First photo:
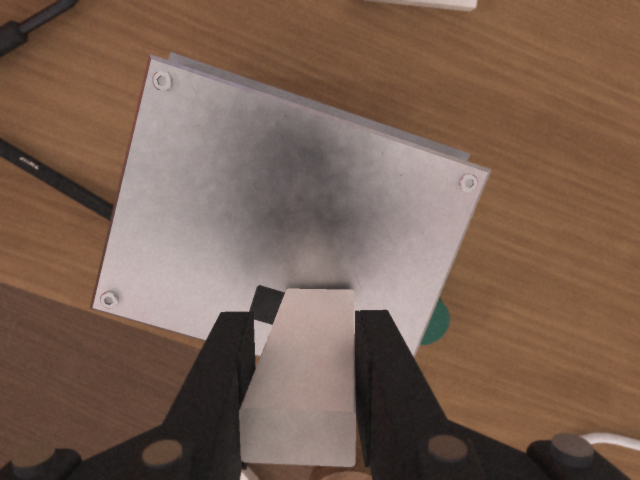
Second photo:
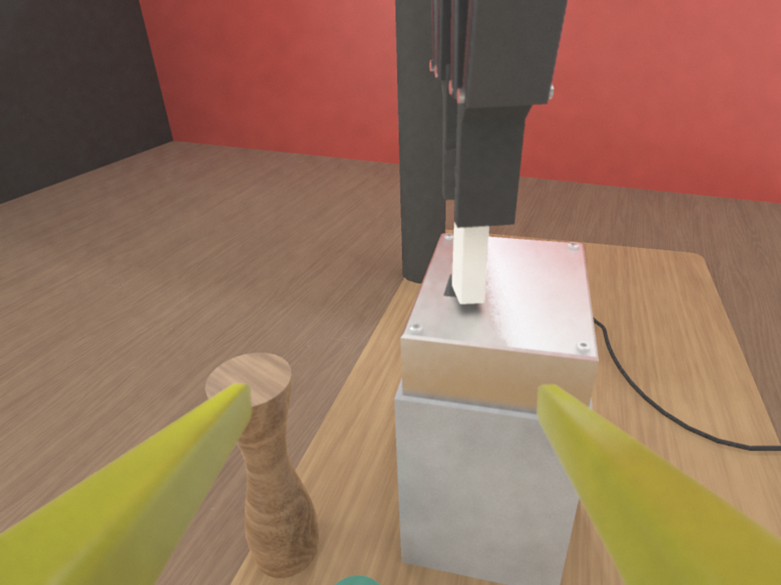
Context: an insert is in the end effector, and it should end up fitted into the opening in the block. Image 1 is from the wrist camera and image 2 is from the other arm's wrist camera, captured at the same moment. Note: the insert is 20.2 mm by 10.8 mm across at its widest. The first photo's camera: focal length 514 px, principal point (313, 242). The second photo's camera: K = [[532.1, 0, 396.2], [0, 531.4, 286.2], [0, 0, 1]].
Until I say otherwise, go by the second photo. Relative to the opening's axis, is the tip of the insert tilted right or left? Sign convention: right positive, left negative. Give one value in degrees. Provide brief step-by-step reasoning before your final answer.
Tip at (467, 293)
20 mm back along its center line: (469, 251)
If it were straight, that would be at (469, 253)
The difference has a component of 0.3 px right
At about 2.36 px/mm, that's 0.3 / 2.36 = 0.1 mm
Its tail end leans asin(0.1 / 20) = 0° that way
=> 0

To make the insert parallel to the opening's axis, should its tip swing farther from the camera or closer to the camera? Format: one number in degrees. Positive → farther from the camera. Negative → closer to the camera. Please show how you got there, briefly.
If it were straight, the insert would be seen about 59° from end-on
It's seen about 64° from end-on
Its tail end leans 64 - 59 = 5° farther from the camera, so its tip points closer to the camera
=> 5

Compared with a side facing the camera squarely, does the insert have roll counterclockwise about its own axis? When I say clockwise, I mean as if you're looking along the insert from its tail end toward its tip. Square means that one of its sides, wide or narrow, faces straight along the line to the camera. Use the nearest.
yes

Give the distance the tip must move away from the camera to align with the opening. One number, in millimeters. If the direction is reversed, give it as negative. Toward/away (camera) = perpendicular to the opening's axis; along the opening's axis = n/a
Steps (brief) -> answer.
The second photo: tip at (467, 293), opening at (458, 285)
The first photo: tip at (319, 306), opening at (285, 310)
Let g be the gap along the axis, d the offset away from the second photo's camera, and s the offset to the right in the second photo
s ≈ 4.2 mm
In the second photo it looks -3.1 mm out along the axis: 0.86 g + 0.51 d - 0.01 s = -3.1
In the first photo it looks 10.2 mm across the axis (right is positive): -0.99 d + 0.11 s = 10.2
Solving: g = 2.3 mm, d = -9.8 mm
=> 9.8

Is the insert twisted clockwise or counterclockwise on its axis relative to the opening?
counterclockwise

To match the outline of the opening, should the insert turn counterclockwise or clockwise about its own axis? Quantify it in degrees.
18° clockwise

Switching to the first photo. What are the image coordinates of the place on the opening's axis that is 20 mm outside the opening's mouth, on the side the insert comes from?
(282, 339)

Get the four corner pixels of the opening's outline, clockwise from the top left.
(257, 284), (323, 303), (311, 336), (247, 317)

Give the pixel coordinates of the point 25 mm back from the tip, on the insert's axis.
(313, 341)

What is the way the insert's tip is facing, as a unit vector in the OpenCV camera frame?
[0.07, -0.23, 0.97]

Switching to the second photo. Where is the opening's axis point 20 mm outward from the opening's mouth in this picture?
(459, 247)

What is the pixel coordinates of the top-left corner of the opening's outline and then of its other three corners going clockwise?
(450, 274), (473, 276), (467, 298), (443, 296)

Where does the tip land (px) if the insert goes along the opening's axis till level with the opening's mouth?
(467, 297)

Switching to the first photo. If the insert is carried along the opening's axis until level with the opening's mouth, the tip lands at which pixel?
(319, 303)
